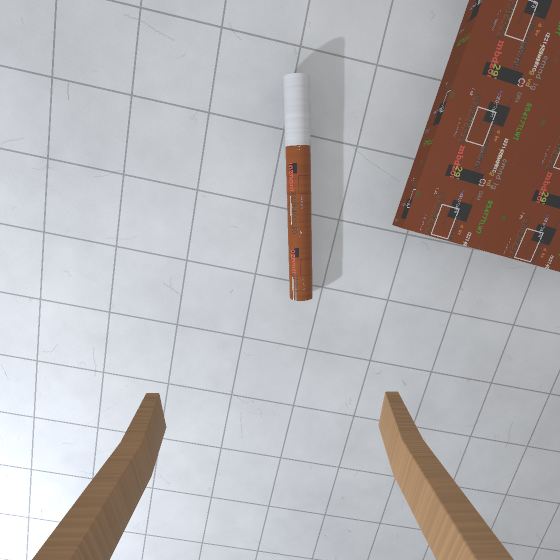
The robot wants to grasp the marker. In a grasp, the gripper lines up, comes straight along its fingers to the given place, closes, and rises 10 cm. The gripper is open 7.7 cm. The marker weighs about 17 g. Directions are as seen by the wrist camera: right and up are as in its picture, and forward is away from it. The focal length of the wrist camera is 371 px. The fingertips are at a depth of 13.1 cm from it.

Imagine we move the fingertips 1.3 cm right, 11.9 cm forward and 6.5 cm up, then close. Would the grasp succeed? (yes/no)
yes

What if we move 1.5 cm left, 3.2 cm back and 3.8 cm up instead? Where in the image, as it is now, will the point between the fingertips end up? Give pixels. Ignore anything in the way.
[213, 310]

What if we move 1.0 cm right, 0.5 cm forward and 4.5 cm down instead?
[301, 527]

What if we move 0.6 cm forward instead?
[273, 404]

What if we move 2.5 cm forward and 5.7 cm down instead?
[274, 524]

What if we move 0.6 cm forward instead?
[273, 404]

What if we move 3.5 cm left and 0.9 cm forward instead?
[180, 400]

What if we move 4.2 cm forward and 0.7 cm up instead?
[274, 363]

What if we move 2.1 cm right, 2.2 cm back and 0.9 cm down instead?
[343, 466]
